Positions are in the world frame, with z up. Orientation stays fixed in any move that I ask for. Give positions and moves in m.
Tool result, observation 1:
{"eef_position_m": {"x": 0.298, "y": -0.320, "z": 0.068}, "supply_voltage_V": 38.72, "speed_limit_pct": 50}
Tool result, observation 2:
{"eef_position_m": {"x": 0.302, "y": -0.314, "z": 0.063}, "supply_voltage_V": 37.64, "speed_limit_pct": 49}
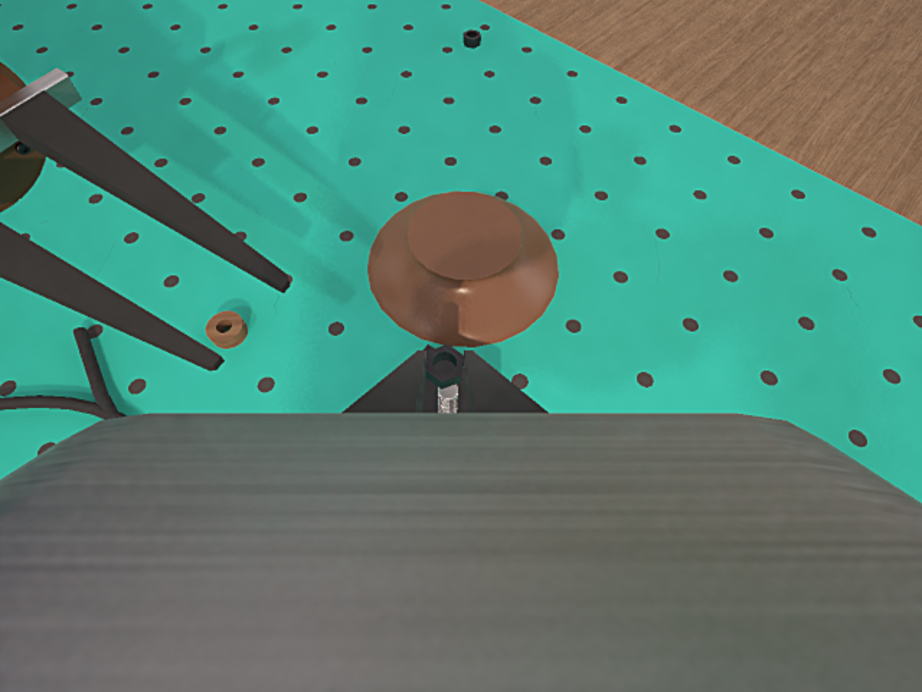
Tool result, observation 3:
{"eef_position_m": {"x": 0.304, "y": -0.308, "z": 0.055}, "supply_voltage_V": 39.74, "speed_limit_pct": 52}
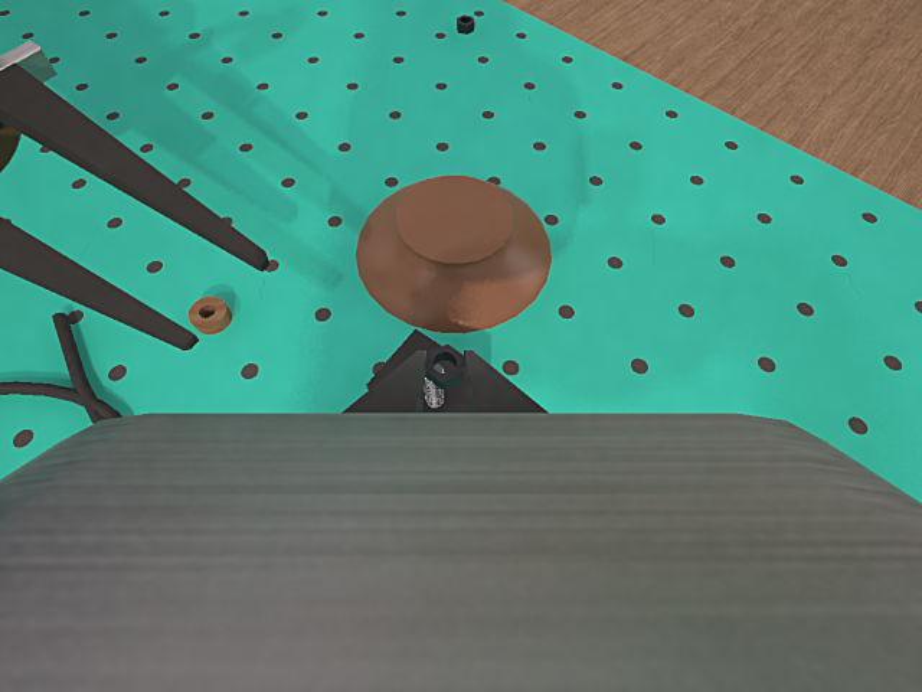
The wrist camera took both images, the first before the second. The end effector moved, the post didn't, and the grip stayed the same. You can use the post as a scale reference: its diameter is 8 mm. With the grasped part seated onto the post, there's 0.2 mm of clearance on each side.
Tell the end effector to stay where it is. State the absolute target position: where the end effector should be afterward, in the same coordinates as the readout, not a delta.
{"x": 0.304, "y": -0.308, "z": 0.055}
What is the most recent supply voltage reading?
39.74 V
